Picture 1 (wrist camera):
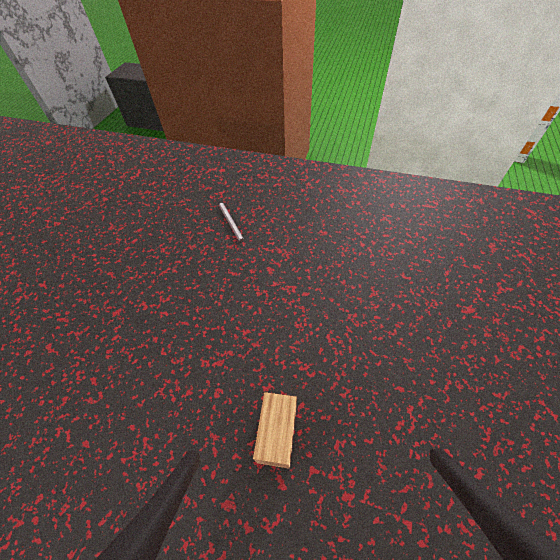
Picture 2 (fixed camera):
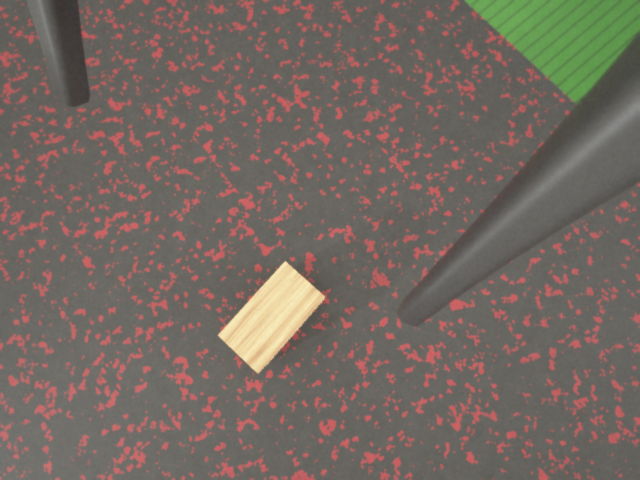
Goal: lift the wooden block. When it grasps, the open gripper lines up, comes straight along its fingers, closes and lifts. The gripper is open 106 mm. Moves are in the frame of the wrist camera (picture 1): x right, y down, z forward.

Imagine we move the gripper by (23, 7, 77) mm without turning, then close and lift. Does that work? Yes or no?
No
